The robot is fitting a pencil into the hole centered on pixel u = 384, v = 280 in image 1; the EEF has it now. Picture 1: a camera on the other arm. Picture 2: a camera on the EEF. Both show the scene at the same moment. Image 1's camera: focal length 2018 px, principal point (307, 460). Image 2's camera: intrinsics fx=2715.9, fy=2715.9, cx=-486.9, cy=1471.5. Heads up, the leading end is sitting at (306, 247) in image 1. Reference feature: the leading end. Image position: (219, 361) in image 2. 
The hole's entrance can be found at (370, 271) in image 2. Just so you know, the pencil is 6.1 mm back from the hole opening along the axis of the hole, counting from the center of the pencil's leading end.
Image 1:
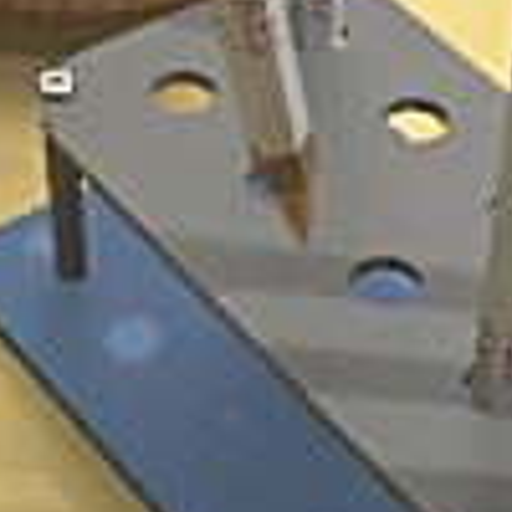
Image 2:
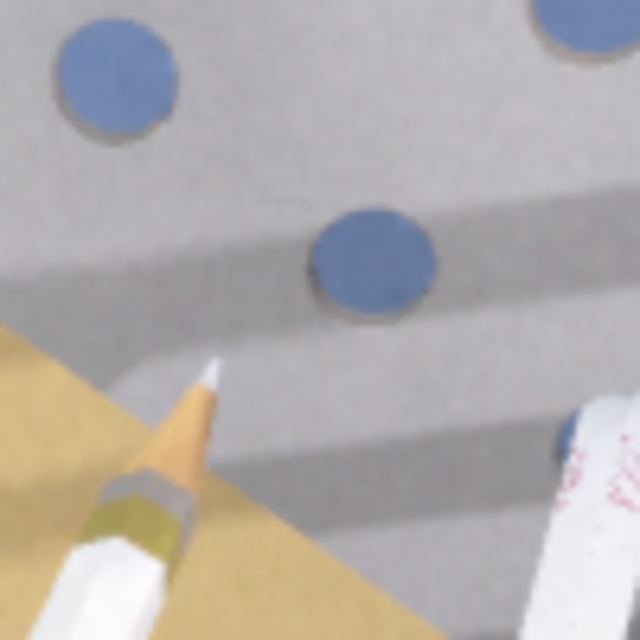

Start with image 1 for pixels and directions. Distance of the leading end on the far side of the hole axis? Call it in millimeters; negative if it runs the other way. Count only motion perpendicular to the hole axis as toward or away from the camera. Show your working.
Image 1: leading end at (306, 247), hole at (384, 280)
Image 2: leading end at (219, 361), hole at (370, 271)
Let g be the gap along the axis, d the offset away from image 1's camera, and s the offset to the right in image 1
s ≈ -10.2 mm
In image 1 it looks 3.3 mm out along the axis: 0.72 g + 0.69 d + 0.02 s = 3.3
In image 2 it looks 8.5 mm out along the axis: 0.48 g - 0.75 d - 0.45 s = 8.5
Solving: g = 6.1 mm, d = -1.3 mm
So: -1.3
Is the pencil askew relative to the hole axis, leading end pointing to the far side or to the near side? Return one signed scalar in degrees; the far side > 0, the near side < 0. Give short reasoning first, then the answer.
Leading end at (306, 247)
30 mm back along its center line: (267, 86)
If it were straight, that would be at (313, 54)
The difference has a component of 28.9 px to the near side
At about 5.56 px/mm, that's 28.9 / 5.56 = 5.2 mm
Its rear end leans asin(5.2 / 30) = 10° that way, so its leading end points to the far side
So: 10
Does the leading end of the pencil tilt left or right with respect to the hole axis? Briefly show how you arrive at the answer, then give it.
Leading end at (306, 247)
30 mm back along its center line: (267, 86)
If it were straight, that would be at (313, 54)
The difference has a component of 43.8 px left
At about 8.83 px/mm, that's 43.8 / 8.83 = 5.0 mm
Its rear end leans asin(5.0 / 30) = 10° that way, so its leading end points right
So: Right
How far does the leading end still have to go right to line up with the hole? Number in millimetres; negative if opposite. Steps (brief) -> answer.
Leading end at (306, 247), hole at (384, 280)
Gap along the axis ≈ 6.1 mm
Pushed straight in, it lands at (304, 282)
Its miss has a component of 80.0 px left
Scale that way ≈ 7.84 px/mm
Offset = 80.0 / 7.84 = 10.2 mm
So: 10.2
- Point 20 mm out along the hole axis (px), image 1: (394, 160)
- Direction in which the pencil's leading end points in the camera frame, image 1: [0.15, 0.51, 0.84]
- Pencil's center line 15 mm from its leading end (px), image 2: (150, 507)
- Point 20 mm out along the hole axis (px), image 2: (316, 417)
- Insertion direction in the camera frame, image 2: [0.36, -0.75, 0.55]
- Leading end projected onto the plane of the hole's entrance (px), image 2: (236, 319)
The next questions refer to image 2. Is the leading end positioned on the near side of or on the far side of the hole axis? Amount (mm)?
6.7 mm to the far side
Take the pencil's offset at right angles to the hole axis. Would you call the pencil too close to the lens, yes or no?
No
